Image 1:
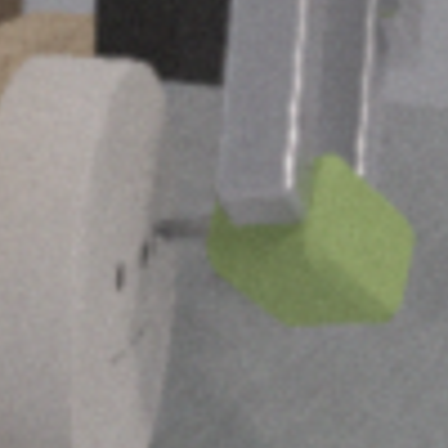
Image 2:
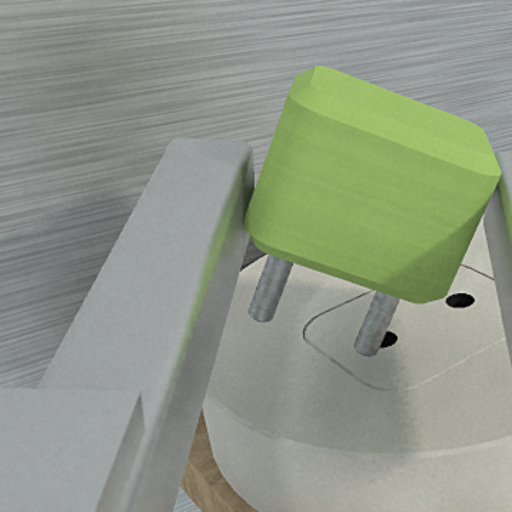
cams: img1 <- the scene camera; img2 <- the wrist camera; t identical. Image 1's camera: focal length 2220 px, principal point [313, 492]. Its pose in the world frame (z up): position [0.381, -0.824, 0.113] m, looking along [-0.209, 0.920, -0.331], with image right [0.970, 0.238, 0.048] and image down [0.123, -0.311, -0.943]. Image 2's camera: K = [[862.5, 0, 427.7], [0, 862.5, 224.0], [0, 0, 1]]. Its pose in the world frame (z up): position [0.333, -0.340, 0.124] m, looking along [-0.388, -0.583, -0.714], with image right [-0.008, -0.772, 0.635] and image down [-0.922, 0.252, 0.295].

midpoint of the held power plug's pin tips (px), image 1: [190, 250]
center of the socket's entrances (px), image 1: [132, 265]
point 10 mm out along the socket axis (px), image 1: [183, 269]
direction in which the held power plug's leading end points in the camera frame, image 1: [-0.83, -0.01, 0.56]
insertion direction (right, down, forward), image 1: [-0.99, -0.10, 0.14]
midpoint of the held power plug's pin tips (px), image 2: [312, 334]
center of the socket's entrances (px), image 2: [422, 319]
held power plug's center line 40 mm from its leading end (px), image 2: [396, 123]
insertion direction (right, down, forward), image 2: [0.07, 0.90, 0.43]
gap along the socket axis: 6.4 mm
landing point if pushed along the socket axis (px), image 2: [317, 365]
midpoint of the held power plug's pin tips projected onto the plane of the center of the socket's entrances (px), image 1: [158, 247]
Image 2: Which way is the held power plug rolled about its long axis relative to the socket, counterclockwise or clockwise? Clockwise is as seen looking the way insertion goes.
clockwise
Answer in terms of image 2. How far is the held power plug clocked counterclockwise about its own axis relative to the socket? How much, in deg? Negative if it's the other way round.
-37
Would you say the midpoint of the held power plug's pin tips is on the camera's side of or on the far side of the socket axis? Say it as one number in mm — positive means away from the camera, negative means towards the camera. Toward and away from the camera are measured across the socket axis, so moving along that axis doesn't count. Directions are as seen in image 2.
-10.7
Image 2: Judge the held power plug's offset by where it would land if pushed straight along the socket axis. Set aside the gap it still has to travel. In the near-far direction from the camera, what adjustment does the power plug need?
Move it farther from the camera.
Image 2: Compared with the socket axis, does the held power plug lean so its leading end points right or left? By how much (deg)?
left, 26°
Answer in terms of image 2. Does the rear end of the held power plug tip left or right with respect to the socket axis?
right
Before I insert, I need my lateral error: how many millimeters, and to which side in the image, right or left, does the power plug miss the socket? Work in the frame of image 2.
19.9 mm, left
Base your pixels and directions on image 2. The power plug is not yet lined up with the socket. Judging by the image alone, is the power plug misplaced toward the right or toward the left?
Toward the left
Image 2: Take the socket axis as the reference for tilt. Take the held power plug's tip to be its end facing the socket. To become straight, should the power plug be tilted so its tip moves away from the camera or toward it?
It should be tilted so its tip moves away from the camera.
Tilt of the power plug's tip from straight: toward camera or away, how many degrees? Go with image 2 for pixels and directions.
Toward, 2°
